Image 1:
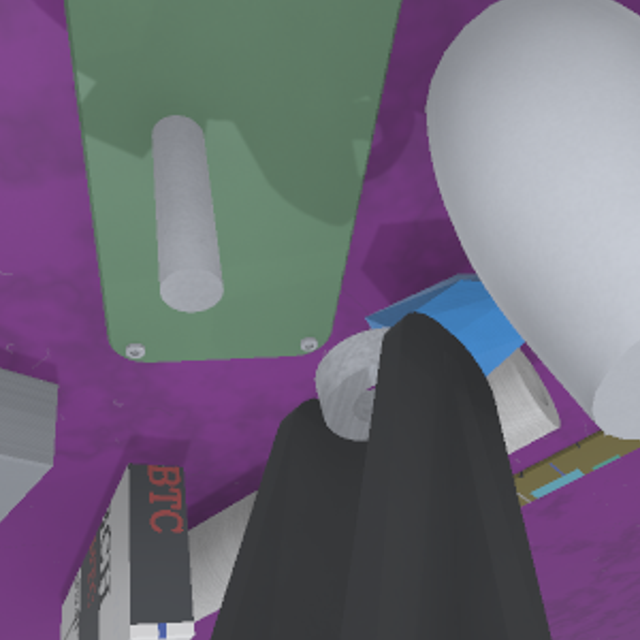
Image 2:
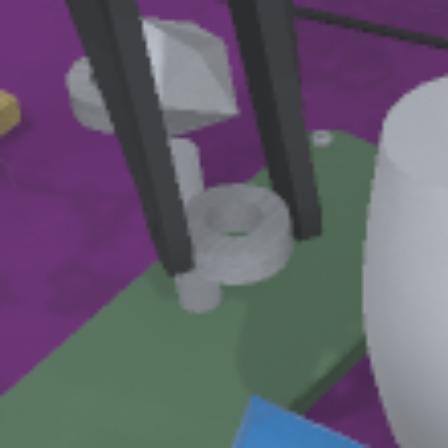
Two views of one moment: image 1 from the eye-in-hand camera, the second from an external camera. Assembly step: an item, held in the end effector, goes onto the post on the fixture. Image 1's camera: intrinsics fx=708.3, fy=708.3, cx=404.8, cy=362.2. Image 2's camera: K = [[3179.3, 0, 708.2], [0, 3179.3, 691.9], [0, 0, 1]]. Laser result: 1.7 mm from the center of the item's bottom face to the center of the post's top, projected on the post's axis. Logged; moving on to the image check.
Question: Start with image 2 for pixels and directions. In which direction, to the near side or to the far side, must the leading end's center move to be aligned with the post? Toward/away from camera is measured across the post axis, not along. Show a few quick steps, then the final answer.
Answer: Image 2: leading end at [237, 250], post at [175, 152]
Image 1: leading end at [374, 369], post at [192, 290]
Let g be the gap along the axis, d the offset away from image 2's camera, and s the offset to the right in image 2
s ≈ 8.6 mm
In image 2 it looks -19.6 mm out along the axis: 0.78 g + 0.62 d - 0.01 s = -19.6
In image 1 it looks 15.1 mm out along the axis: 0.7 g - 0.53 d - 0.48 s = 15.1
Solving: g = 1.9 mm, d = -33.8 mm
Final answer: Far side

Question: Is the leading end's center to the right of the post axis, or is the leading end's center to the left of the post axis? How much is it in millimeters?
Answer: Right, 8.6 mm

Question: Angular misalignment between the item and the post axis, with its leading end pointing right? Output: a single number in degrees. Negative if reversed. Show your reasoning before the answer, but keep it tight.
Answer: Leading end at [237, 250]
10 mm back along its center line: [233, 208]
If it were straight, that would be at [230, 209]
The difference has a component of 2.5 px right
At about 5.42 px/mm, that's 2.5 / 5.42 = 0.5 mm
Its tail end leans asin(0.5 / 10) = 3° that way, so its leading end points left
Final answer: -3

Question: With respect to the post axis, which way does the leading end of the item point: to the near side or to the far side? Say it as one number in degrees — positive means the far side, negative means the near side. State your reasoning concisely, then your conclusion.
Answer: If it were straight, the item would be seen about 50° from end-on
It's seen about 51° from end-on
Its tail end leans 51 - 50 = 1° to the far side, so its leading end points to the near side
Final answer: -1

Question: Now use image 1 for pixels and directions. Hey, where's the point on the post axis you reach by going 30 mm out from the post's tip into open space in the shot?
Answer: [208, 472]

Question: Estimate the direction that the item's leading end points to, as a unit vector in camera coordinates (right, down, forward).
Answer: [-0.27, -0.73, 0.63]

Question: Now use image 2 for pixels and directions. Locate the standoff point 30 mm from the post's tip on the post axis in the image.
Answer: [153, 26]

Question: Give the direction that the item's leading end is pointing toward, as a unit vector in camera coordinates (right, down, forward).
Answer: [-0.03, 0.68, 0.73]

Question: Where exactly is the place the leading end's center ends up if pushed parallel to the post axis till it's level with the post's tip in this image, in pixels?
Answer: [238, 257]

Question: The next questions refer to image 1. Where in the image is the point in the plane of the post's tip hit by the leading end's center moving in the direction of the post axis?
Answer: [372, 361]
